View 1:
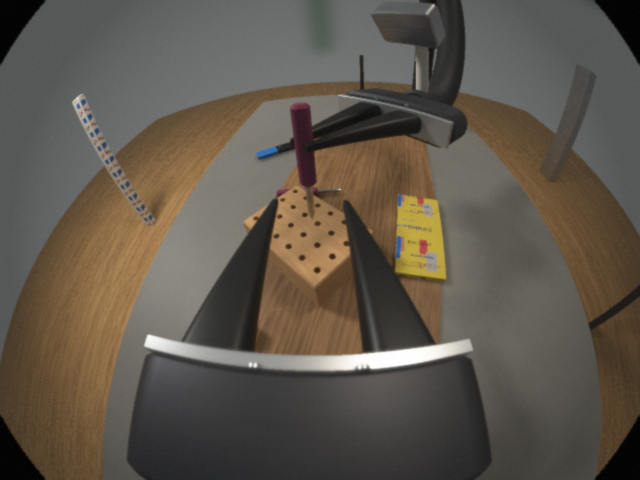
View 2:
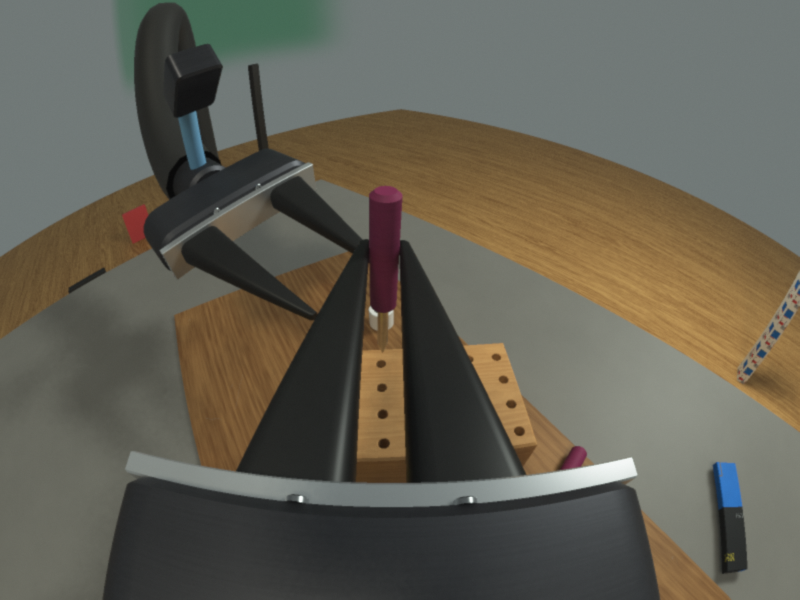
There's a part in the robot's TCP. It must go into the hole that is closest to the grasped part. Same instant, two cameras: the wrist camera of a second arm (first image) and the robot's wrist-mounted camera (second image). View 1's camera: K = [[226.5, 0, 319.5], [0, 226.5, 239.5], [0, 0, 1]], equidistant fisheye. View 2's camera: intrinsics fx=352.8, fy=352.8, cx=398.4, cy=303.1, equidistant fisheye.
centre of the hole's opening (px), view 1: (317,244)
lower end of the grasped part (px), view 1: (312,219)
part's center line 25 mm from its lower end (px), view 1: (309,195)
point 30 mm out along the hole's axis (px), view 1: (314,223)
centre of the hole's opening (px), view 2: (381,387)
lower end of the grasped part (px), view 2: (382,352)
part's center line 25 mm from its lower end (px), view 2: (382,321)
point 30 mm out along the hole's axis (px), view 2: (379,355)
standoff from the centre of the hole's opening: 33 mm
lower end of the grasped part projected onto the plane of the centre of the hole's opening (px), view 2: (384,387)
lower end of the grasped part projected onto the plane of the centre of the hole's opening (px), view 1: (316,243)
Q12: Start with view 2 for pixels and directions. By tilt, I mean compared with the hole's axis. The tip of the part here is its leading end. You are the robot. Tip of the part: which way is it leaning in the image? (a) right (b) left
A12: b
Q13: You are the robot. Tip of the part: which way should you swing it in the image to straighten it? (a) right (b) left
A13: a
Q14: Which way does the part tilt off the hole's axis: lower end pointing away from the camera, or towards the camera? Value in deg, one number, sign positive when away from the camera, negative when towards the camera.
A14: 4
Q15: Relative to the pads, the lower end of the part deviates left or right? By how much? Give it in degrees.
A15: 0 degrees
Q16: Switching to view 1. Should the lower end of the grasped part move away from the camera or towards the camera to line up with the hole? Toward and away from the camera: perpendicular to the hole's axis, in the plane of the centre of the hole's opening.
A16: towards
